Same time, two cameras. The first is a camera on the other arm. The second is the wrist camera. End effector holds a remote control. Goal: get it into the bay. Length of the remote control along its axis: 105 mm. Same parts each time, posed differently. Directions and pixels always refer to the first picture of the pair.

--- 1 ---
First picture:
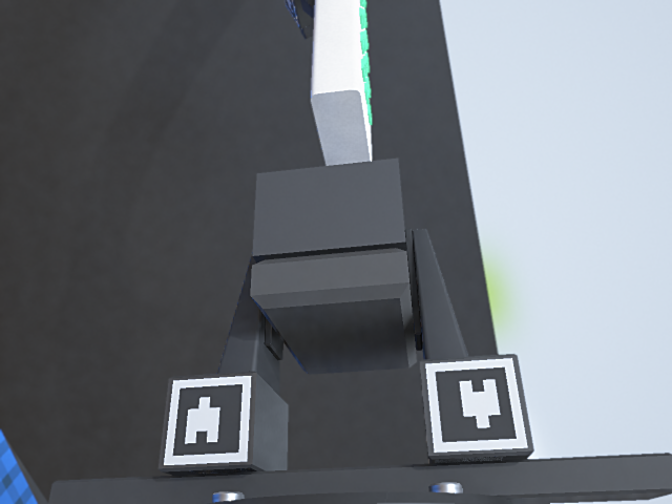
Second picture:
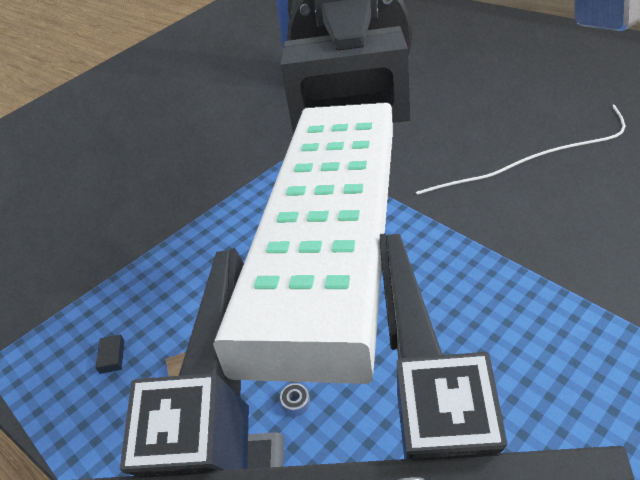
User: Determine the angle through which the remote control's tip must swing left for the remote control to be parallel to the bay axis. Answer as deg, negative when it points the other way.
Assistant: -1.2
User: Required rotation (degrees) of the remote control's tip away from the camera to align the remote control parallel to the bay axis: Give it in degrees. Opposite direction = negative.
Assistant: 7.3
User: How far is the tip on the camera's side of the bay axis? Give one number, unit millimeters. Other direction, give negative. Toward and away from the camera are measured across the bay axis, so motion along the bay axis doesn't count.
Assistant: -0.6
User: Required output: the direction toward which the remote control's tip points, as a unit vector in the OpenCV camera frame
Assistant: [0.00, 0.82, -0.58]

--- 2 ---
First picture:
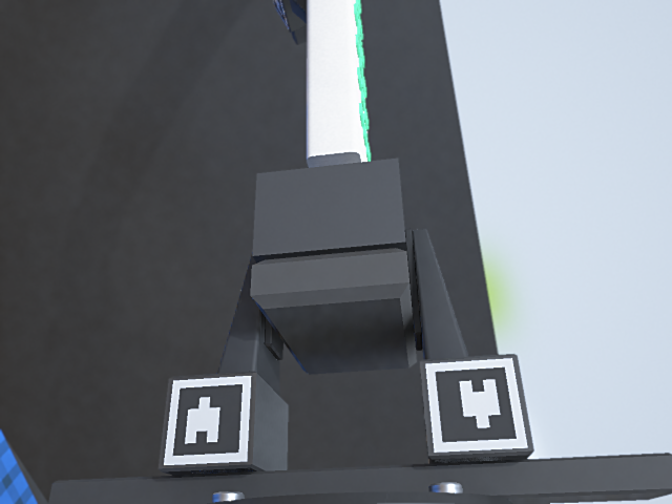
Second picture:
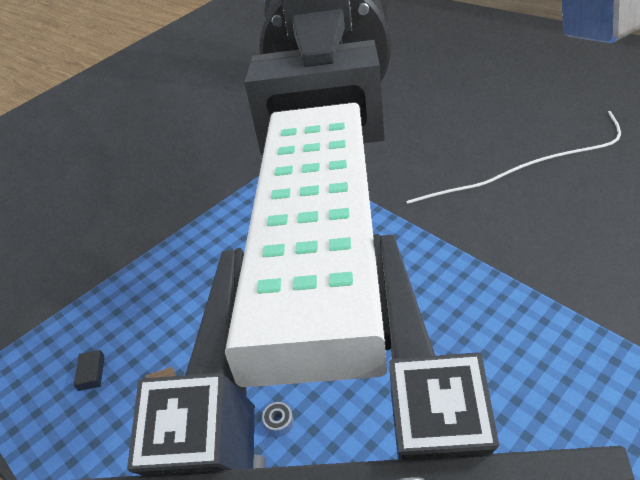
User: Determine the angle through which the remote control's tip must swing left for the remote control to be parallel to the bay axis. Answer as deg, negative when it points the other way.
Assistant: 0.0
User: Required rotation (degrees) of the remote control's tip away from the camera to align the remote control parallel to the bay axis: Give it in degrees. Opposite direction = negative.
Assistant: 0.0
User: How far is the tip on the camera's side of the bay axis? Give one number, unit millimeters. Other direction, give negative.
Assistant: 0.0
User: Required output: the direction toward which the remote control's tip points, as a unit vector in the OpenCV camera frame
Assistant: [0.02, 0.88, -0.47]

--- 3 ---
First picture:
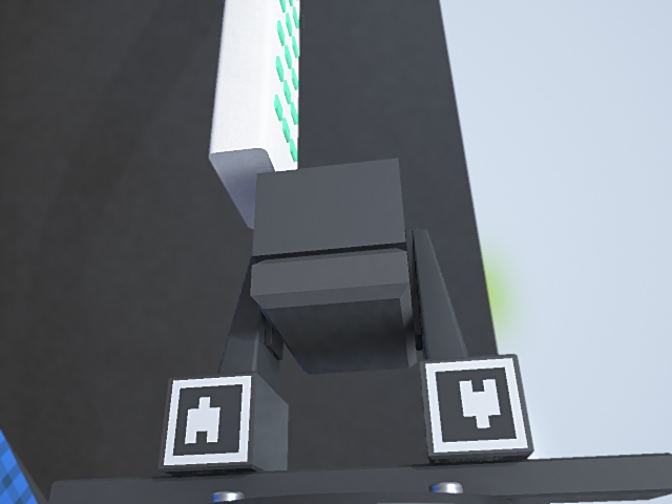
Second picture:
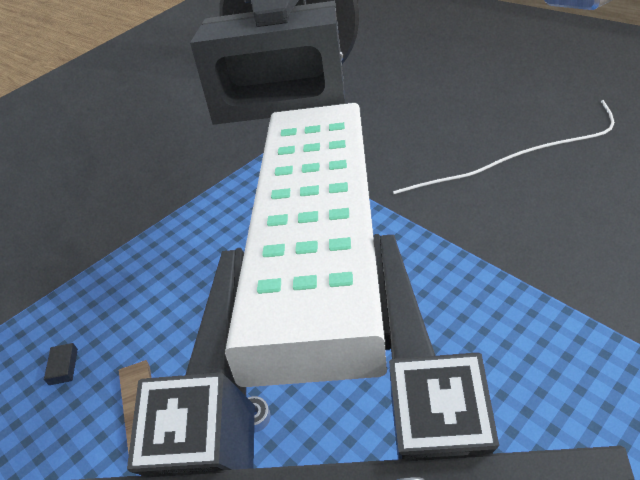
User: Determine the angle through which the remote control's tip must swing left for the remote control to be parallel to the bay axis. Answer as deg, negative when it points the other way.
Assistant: 0.0
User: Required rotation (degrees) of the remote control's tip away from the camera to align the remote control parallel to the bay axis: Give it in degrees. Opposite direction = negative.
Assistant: 0.0
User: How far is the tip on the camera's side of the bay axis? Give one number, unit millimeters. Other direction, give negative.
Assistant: 9.2
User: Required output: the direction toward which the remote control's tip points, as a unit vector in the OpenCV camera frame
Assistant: [0.02, 0.88, -0.47]

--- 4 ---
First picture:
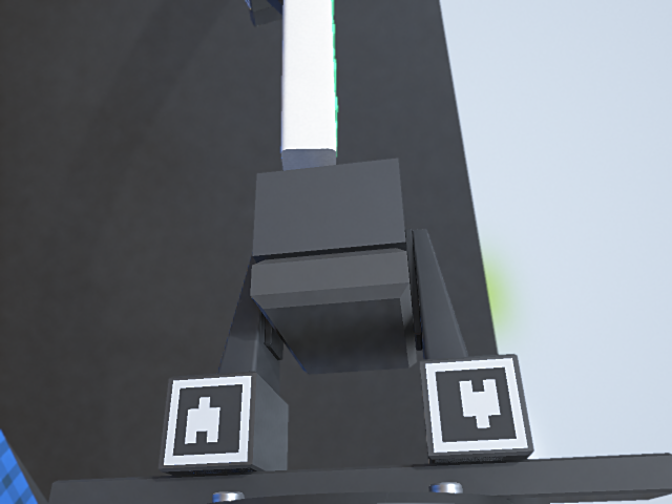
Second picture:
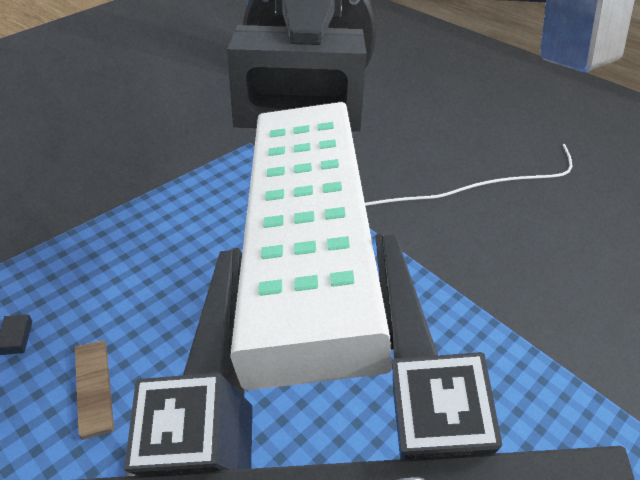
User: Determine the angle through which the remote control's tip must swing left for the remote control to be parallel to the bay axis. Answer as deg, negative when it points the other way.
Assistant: 0.4
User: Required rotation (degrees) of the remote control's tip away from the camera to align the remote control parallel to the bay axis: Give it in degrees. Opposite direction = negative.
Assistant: -3.0
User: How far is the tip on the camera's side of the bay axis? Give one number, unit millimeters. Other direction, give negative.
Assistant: 1.8
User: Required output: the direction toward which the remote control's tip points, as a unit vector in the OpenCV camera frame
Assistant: [0.03, 0.91, -0.42]
